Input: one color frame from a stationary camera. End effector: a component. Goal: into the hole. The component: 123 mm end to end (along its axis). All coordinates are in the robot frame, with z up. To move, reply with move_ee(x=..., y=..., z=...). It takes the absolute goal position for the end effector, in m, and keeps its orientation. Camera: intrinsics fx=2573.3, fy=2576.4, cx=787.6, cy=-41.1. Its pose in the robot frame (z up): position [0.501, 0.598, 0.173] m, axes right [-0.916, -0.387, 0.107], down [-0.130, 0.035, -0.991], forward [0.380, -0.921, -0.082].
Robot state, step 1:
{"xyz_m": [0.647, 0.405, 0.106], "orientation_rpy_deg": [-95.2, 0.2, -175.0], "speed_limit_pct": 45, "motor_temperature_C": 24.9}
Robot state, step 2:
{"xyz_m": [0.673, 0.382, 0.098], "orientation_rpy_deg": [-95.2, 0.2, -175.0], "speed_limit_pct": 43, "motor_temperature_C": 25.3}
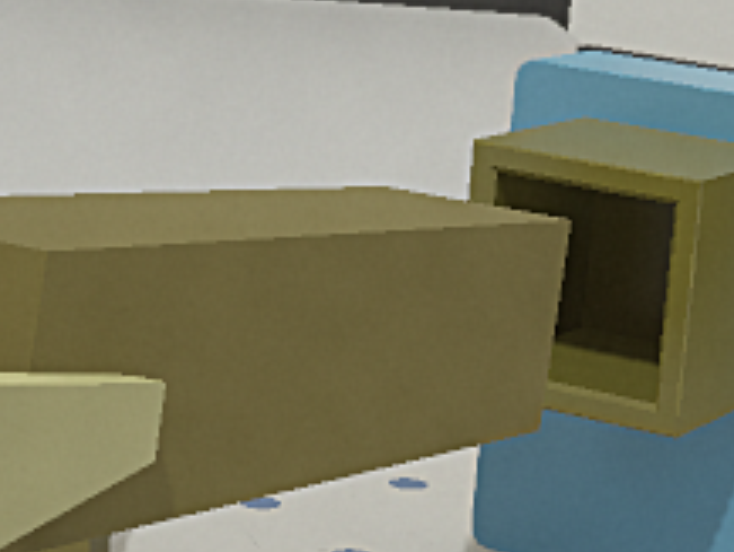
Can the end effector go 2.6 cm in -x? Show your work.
Now at [0.673, 0.382, 0.098]
Move by [-0.026, 0.000, 0.000]
x: 0.673 - 0.026 = 0.647
y: 0.382 + 0.000 = 0.382
z: 0.098 + 0.000 = 0.098
Answer: move_ee(x=0.647, y=0.382, z=0.098)

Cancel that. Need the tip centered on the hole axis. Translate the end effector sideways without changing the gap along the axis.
move_ee(x=0.669, y=0.382, z=0.097)

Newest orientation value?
[-95.2, 0.2, -175.0]

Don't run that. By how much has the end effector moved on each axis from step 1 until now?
[0.026, -0.023, -0.008]
